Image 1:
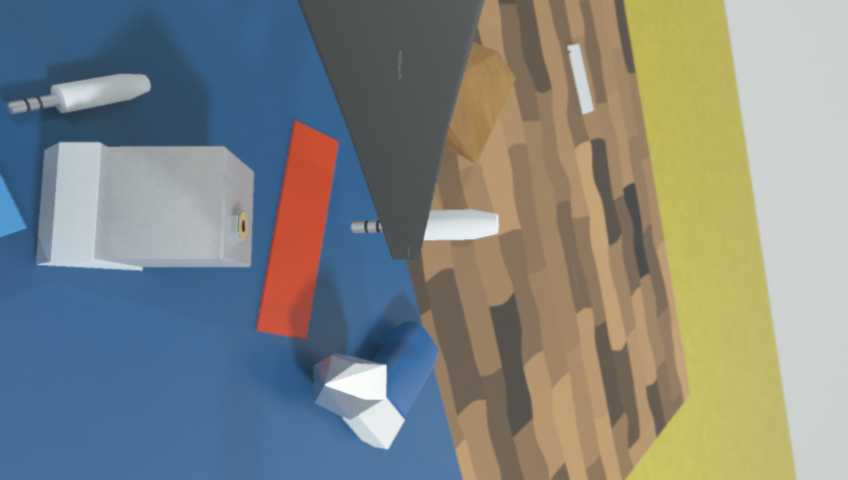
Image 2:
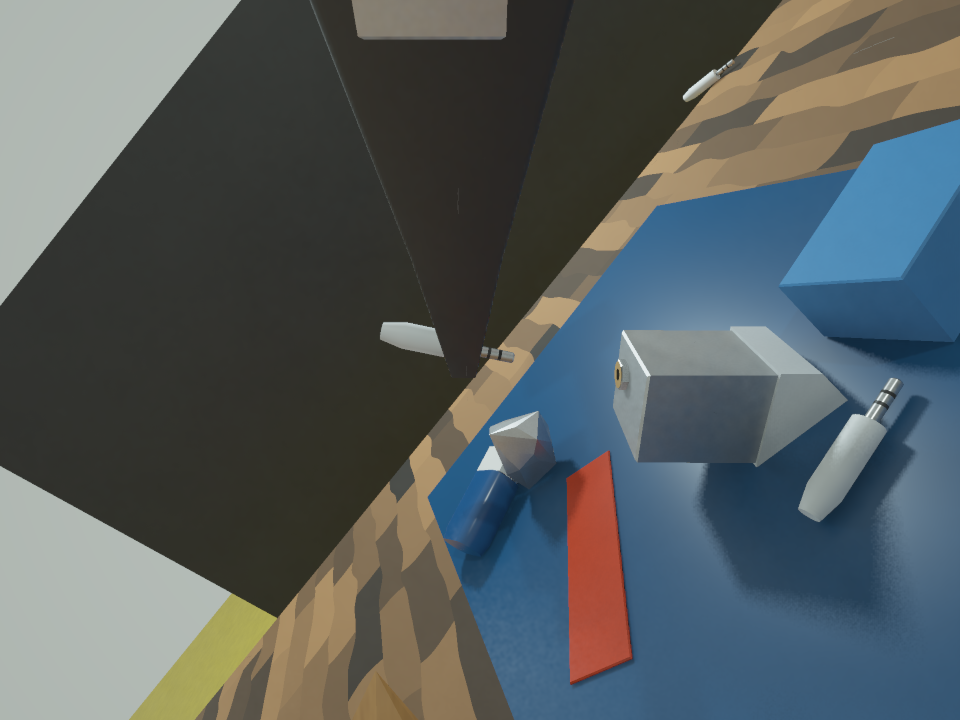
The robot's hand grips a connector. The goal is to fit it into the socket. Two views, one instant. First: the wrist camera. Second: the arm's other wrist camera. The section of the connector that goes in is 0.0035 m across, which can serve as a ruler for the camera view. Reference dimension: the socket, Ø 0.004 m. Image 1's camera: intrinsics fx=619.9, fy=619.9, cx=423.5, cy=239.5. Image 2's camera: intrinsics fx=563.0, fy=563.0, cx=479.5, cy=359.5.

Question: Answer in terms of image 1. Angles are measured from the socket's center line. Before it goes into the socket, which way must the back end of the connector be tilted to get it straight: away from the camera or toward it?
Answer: The back end must be tilted 12° away from the camera.
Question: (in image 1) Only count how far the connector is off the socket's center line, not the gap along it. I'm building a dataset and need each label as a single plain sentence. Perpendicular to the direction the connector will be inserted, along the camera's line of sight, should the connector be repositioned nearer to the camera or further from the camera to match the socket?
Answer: It should be repositioned further from the camera.
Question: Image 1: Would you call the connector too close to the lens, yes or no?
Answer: Yes
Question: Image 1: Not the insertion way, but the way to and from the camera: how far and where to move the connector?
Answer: 5.5 mm farther from the camera
